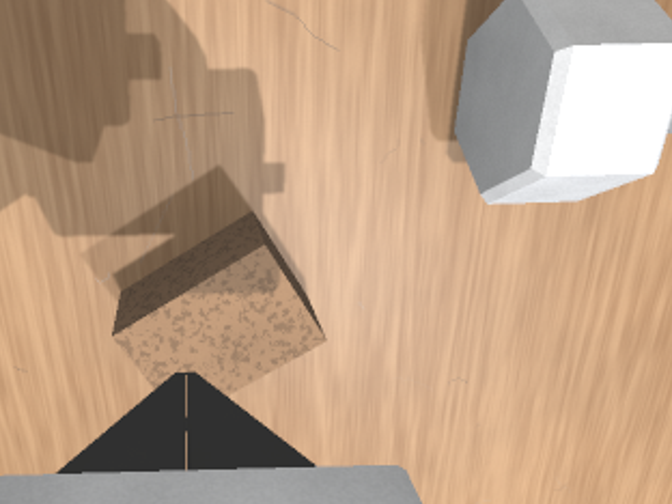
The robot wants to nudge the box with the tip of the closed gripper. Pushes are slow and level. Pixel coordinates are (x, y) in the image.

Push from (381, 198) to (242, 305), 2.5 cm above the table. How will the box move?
It slides along with almost no turn.
